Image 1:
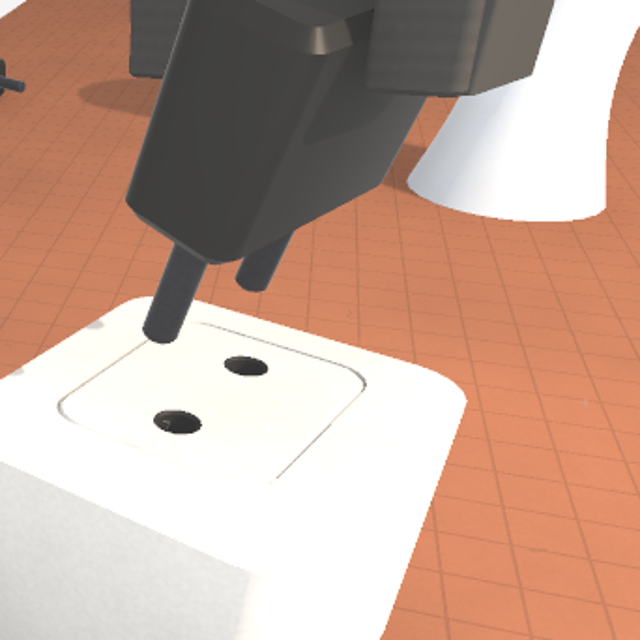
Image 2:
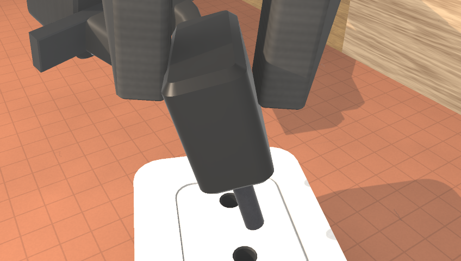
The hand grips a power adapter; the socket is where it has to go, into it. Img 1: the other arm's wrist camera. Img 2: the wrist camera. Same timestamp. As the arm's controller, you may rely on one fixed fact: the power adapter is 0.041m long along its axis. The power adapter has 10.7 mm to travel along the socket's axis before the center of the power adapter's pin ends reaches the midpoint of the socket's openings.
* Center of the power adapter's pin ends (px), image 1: [205, 308]
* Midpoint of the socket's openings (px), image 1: [213, 392]
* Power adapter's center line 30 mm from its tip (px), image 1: [304, 82]
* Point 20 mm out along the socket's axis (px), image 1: [240, 247]
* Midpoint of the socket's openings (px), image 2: [237, 226]
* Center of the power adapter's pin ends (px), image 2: [251, 196]
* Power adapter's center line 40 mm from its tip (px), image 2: [203, 45]
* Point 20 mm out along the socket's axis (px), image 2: [237, 166]
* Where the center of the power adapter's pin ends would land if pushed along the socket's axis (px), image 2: [250, 226]
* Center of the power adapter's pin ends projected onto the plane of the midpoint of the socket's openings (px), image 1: [192, 382]
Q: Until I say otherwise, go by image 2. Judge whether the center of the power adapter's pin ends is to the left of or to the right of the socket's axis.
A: Right
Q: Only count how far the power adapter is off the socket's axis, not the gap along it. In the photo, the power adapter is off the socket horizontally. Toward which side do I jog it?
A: The left side
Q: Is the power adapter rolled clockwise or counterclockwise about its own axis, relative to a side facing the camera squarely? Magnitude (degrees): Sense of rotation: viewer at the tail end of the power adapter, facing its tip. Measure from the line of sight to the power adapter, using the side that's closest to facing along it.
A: Clockwise, 7 degrees
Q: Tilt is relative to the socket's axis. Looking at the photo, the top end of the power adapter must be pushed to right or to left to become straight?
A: right
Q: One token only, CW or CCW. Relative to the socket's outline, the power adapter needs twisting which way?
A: CCW
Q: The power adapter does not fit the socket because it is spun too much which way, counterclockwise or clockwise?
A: clockwise
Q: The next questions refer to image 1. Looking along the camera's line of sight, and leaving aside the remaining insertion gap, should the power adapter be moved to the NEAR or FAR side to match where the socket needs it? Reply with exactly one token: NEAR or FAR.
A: NEAR
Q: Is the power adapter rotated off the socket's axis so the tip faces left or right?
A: Left
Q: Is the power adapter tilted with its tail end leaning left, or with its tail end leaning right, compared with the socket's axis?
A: Right
